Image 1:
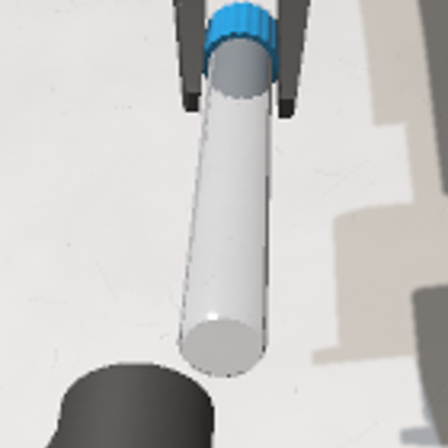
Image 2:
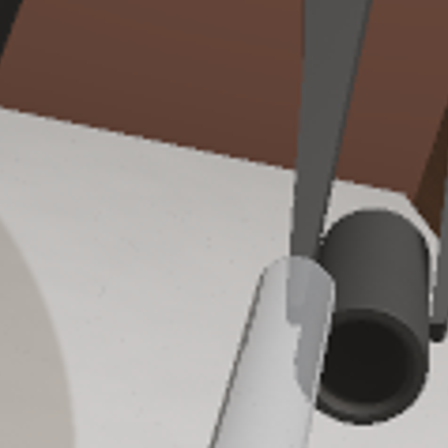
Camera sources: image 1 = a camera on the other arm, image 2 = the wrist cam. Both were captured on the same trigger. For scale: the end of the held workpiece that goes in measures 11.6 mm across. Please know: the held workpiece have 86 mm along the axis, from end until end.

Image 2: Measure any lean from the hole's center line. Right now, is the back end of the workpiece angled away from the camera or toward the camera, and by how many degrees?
Away from the camera, 6 degrees
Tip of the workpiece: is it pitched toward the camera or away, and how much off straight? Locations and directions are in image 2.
Toward, 6°
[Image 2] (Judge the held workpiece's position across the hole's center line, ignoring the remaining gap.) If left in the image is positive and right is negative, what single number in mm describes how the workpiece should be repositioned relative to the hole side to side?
-12 mm
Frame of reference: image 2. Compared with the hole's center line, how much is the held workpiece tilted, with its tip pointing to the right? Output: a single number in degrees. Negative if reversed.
0
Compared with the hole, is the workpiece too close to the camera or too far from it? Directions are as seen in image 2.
Too close
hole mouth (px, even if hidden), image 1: [138, 410]
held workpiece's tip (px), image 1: [222, 348]
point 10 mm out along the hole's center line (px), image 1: [145, 352]
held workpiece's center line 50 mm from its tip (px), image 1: [236, 136]
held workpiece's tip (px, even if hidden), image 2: [297, 287]
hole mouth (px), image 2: [361, 367]
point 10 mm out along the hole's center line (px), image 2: [357, 399]
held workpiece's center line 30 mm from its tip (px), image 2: [268, 405]
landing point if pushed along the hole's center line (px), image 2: [297, 285]
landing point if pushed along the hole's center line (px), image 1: [222, 352]
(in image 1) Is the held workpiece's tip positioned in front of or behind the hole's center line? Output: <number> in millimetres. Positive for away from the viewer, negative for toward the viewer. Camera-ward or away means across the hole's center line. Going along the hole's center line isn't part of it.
-13
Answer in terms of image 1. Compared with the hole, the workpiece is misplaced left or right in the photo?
Right
